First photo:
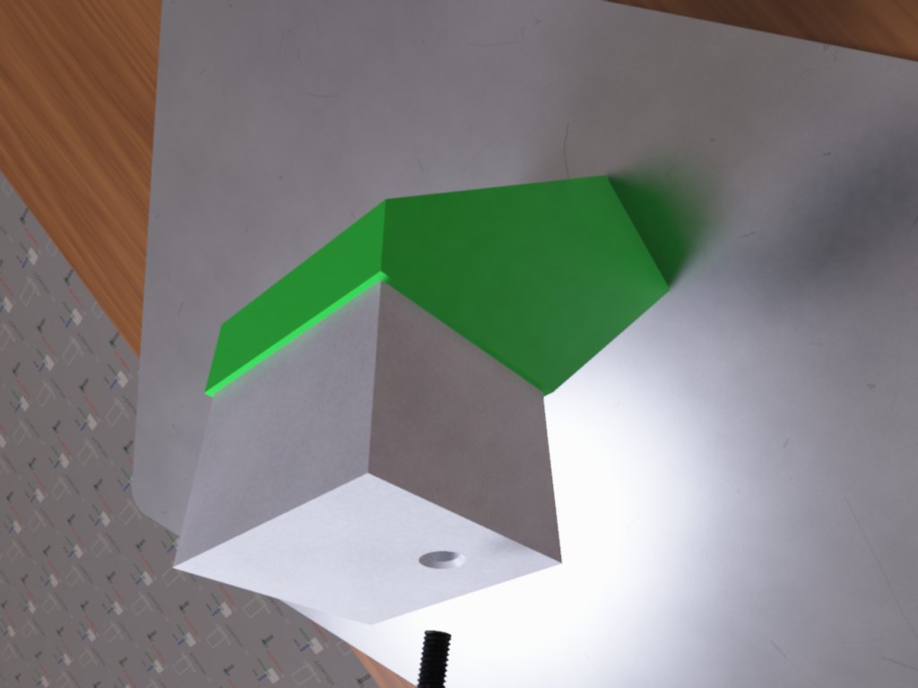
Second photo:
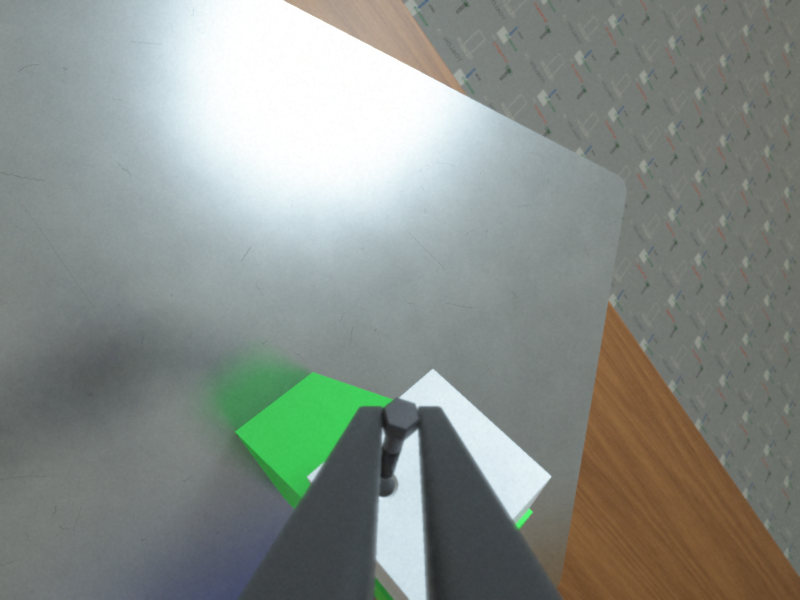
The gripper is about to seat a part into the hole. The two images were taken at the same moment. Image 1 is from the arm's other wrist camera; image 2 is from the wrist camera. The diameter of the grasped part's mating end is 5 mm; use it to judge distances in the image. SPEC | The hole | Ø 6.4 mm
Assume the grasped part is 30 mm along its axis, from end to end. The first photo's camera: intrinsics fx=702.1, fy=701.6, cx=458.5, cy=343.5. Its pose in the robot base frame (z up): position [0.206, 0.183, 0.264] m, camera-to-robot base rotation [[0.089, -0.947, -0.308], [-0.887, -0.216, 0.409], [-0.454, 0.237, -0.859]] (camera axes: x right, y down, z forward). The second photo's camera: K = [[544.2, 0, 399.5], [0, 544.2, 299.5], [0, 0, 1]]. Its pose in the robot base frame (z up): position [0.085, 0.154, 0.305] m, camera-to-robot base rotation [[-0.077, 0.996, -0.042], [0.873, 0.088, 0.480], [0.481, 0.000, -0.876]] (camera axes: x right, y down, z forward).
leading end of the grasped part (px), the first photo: (438, 632)
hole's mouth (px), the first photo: (442, 560)
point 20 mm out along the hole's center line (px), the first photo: (442, 682)
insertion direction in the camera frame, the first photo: [-0.02, -0.78, 0.62]
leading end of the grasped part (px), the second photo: (385, 470)
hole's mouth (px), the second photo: (383, 484)
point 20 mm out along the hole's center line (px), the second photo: (381, 460)
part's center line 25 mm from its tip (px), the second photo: (398, 424)
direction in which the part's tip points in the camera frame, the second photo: [-0.14, 0.66, 0.74]
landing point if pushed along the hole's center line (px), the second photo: (386, 485)
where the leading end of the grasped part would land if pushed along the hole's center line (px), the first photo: (438, 559)
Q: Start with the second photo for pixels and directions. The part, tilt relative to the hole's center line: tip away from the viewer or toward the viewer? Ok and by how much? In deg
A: toward, 5°
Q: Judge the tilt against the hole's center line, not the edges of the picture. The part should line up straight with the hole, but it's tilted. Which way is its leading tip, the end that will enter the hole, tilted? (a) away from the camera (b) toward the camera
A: b
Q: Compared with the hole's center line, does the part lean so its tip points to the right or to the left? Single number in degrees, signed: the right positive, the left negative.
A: -9
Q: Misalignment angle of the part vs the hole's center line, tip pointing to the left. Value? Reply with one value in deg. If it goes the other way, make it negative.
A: 9
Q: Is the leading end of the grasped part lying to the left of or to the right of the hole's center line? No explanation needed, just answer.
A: right
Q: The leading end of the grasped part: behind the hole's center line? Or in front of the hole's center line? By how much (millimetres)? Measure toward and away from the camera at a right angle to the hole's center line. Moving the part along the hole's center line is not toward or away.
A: 0 mm
